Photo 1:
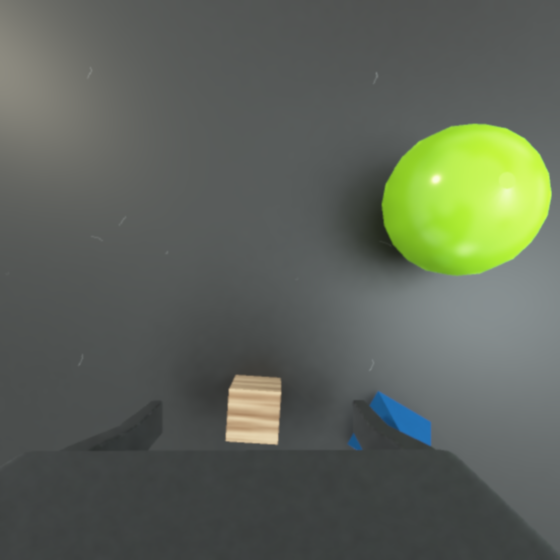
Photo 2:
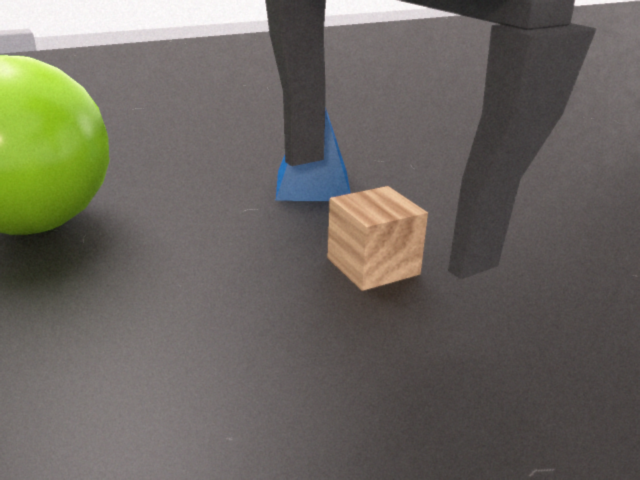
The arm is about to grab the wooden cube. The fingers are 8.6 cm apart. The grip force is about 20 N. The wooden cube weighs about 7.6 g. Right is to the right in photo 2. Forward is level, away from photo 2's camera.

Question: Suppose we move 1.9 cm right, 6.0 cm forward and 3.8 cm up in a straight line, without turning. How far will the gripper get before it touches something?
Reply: About 2.1 cm
